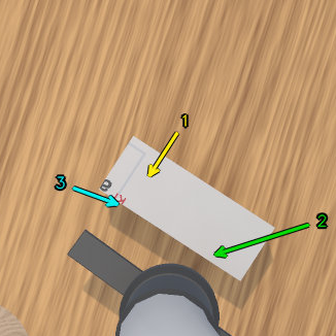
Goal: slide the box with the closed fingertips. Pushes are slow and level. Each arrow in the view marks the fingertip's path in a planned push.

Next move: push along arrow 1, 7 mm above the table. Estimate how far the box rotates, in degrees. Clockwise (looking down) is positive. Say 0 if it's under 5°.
-18
